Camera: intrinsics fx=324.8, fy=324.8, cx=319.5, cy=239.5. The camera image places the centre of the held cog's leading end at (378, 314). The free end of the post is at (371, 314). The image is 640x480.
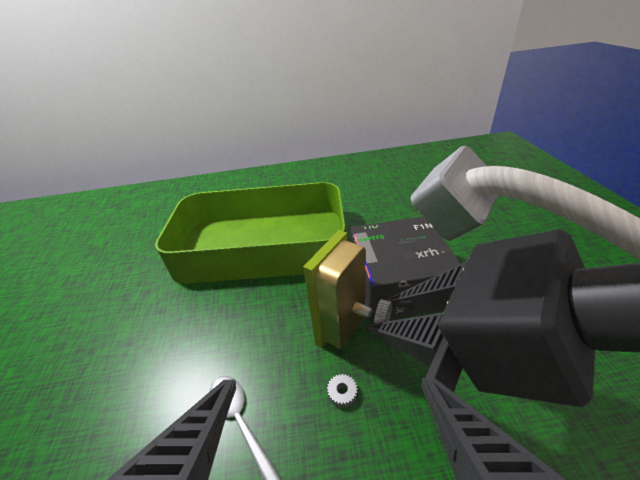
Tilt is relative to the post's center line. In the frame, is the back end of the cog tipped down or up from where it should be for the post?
up

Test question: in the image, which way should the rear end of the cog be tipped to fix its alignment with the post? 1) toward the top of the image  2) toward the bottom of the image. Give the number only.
2

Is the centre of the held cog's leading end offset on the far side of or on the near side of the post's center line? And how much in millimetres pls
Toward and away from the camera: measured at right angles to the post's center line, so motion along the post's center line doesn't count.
Hard to tell from this view: probably between 6 mm to the near side and 8 mm to the far side. A closer look or another angle would help.

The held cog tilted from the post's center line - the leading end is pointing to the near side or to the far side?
near side
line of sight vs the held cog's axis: 79°
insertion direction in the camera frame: [-0.82, -0.31, 0.48]
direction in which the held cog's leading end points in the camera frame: [-0.90, -0.17, 0.39]
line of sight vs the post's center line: 75°
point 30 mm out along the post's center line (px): (404, 329)
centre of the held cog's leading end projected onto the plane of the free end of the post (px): (372, 311)
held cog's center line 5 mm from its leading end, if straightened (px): (383, 316)
